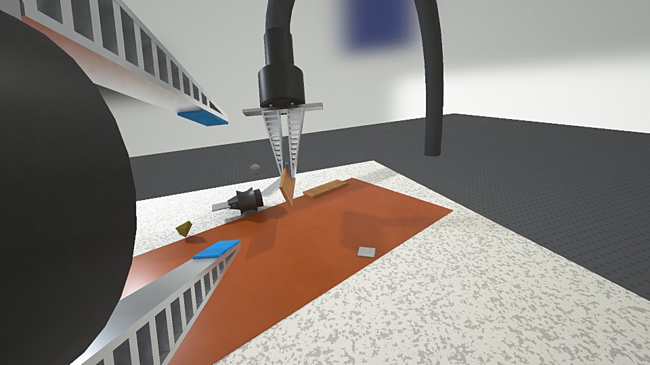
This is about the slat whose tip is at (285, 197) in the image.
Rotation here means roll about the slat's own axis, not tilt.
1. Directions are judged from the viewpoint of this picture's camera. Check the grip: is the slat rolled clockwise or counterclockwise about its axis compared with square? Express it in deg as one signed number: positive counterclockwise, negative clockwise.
+17
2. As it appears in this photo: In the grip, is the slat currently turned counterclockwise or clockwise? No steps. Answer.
counterclockwise
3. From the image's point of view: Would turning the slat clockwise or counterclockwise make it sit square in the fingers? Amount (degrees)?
clockwise, 17°
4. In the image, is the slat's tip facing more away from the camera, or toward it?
toward
